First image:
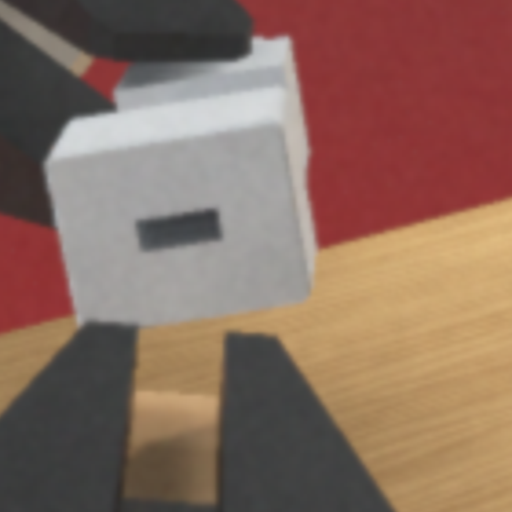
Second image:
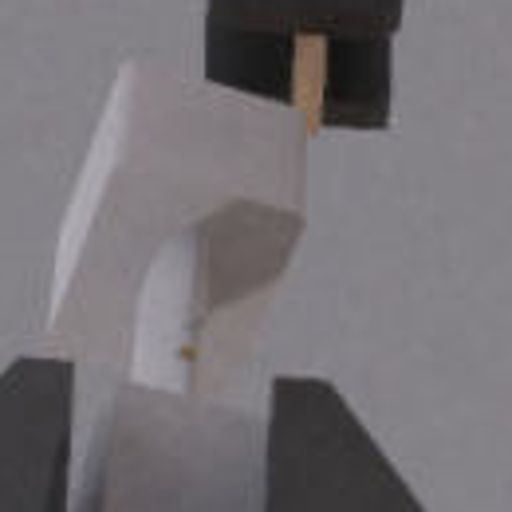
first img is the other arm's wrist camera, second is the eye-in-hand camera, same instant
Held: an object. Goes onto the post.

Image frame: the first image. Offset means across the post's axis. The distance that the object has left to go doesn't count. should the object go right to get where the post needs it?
yes

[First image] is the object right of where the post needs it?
no

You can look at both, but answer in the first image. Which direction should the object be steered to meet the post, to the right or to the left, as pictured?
It should be steered to the right.

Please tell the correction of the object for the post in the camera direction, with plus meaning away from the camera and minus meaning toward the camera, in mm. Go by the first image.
+9 mm

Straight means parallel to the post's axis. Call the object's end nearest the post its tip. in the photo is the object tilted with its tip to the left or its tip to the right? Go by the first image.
left

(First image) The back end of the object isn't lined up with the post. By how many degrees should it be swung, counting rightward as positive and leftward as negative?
-3°

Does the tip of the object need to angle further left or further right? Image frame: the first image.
Further right
